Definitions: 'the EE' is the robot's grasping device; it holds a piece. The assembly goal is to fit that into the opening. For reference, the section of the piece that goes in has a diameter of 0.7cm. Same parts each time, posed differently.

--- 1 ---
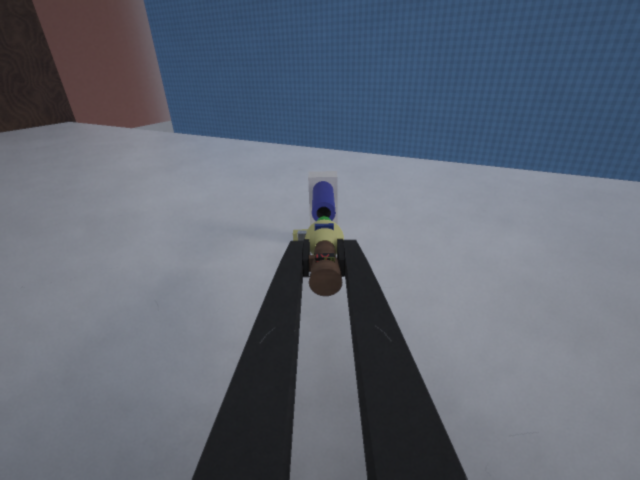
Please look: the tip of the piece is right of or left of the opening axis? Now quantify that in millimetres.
0.0 mm

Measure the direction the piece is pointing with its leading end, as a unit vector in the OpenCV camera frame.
[0.00, -0.48, 0.87]

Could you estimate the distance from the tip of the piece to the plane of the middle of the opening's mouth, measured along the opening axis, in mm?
11.1 mm

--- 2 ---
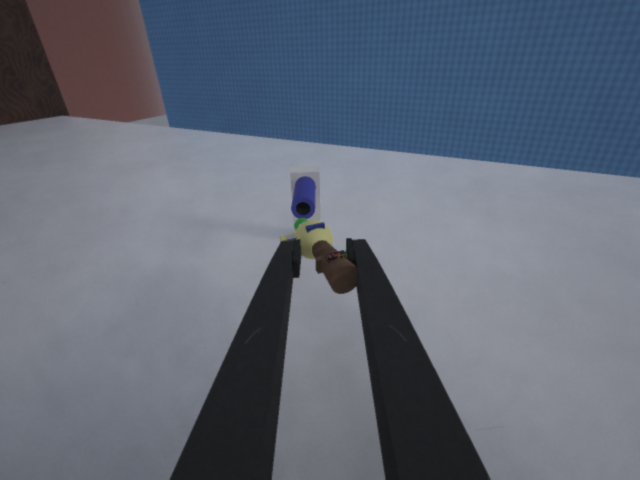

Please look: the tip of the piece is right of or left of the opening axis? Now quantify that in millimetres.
Left, 0.2 mm

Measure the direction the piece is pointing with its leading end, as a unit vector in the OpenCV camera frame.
[-0.38, -0.45, 0.81]

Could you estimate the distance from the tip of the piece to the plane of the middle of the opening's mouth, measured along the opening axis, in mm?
13.6 mm

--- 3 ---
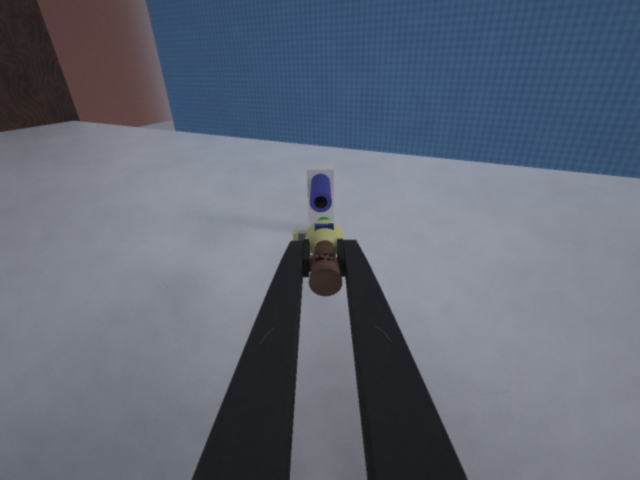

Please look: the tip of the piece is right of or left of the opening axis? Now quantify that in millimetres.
Right, 1.4 mm

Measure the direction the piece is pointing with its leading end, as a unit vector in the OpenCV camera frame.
[0.00, -0.48, 0.87]

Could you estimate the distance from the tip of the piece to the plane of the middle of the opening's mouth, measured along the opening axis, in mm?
25.7 mm

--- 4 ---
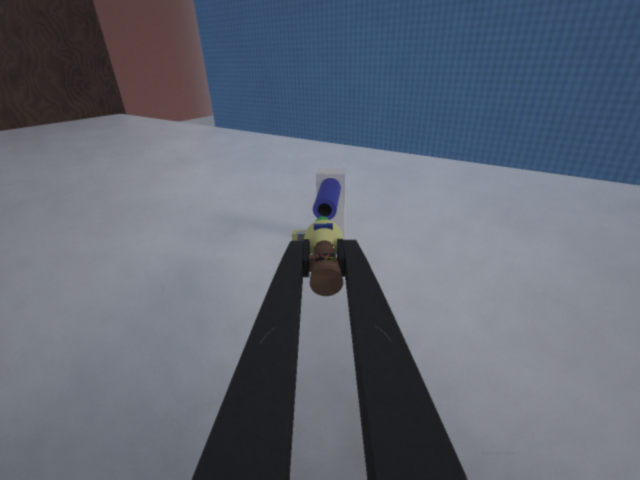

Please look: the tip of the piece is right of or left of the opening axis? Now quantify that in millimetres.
Right, 0.6 mm

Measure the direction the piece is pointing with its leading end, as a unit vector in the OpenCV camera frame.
[-0.03, -0.48, 0.88]

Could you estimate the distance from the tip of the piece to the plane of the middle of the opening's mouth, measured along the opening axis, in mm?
11.8 mm

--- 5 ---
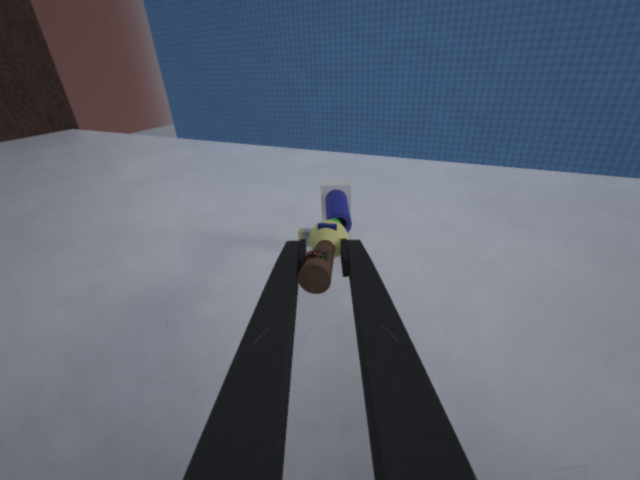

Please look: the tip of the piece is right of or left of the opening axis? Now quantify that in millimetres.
Left, 2.4 mm

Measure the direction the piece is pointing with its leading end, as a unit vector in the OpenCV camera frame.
[0.18, -0.45, 0.88]

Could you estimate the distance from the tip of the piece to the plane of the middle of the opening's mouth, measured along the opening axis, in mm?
1.8 mm

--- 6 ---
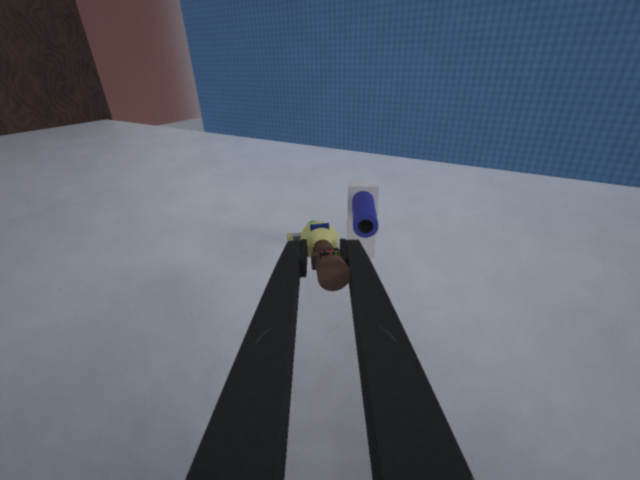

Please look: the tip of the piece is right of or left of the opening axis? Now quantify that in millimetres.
Left, 24.3 mm

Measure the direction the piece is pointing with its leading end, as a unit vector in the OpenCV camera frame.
[-0.17, -0.39, 0.90]

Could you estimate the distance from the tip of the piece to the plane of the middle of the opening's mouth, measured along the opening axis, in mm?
1.8 mm

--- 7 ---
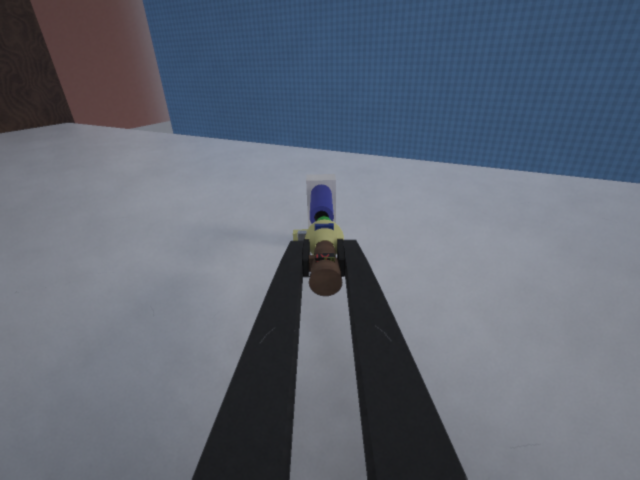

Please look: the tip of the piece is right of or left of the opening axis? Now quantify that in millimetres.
Right, 1.1 mm

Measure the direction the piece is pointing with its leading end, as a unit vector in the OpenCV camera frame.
[0.00, -0.48, 0.87]

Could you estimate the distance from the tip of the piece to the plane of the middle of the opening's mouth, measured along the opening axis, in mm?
7.9 mm

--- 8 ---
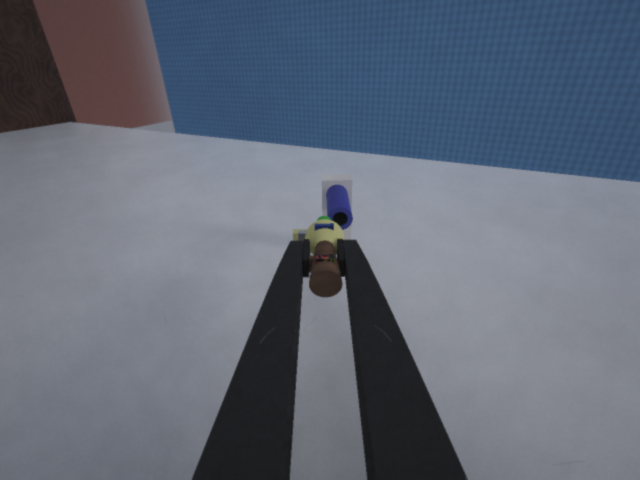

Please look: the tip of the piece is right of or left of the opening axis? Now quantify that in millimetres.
Left, 7.6 mm

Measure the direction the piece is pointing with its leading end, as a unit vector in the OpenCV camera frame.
[0.00, -0.50, 0.86]

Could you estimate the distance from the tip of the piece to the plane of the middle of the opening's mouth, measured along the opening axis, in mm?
2.1 mm
